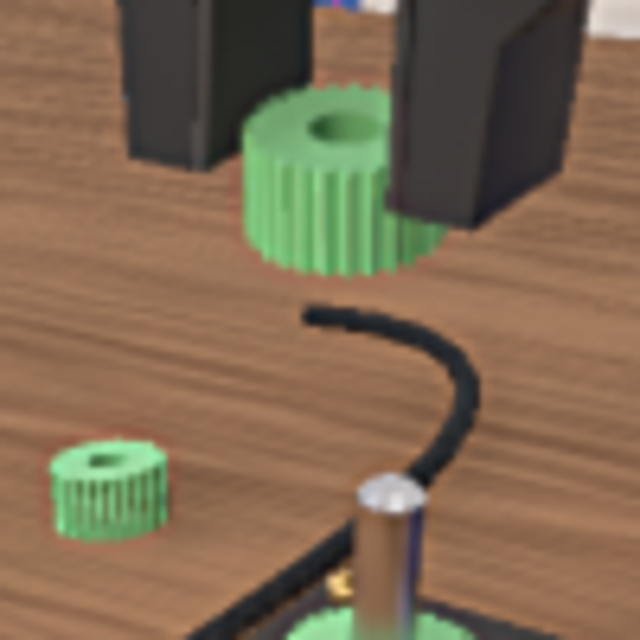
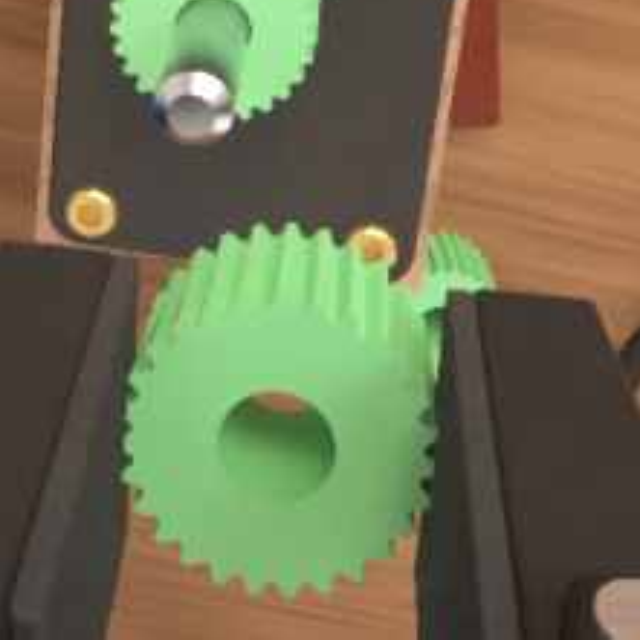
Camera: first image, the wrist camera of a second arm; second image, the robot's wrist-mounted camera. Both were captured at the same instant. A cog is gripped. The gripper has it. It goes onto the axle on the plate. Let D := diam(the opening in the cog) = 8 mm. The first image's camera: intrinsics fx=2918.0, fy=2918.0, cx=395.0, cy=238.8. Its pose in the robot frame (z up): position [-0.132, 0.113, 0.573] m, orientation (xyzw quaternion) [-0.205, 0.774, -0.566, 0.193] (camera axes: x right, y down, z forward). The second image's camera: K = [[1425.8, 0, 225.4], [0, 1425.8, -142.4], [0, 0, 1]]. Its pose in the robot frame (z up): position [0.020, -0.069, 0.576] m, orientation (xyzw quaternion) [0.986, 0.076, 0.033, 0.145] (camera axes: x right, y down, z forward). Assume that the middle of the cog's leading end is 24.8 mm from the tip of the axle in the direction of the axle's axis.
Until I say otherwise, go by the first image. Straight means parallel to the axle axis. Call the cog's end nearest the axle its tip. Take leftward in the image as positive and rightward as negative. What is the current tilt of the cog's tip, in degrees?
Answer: -2°
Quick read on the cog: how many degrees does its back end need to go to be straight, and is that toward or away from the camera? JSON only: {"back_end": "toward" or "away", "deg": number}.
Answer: {"back_end": "away", "deg": 8}
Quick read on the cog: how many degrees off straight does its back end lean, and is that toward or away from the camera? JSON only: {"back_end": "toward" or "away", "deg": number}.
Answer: {"back_end": "toward", "deg": 8}
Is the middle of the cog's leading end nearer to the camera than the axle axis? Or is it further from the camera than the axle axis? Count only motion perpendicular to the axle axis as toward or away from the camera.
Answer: further
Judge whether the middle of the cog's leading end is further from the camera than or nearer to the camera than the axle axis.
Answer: further
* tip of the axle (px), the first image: (392, 483)
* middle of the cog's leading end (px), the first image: (345, 228)
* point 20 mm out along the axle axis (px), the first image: (401, 309)
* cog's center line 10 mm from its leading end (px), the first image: (345, 145)
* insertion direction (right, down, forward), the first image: [-0.05, 0.94, 0.34]
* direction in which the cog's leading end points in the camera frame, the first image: [-0.01, 0.88, 0.47]
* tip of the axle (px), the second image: (191, 116)
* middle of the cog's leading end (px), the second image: (287, 361)
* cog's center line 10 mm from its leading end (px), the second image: (278, 431)
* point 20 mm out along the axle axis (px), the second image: (162, 232)
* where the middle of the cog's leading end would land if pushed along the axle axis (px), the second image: (300, 194)
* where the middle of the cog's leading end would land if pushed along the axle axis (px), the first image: (336, 439)
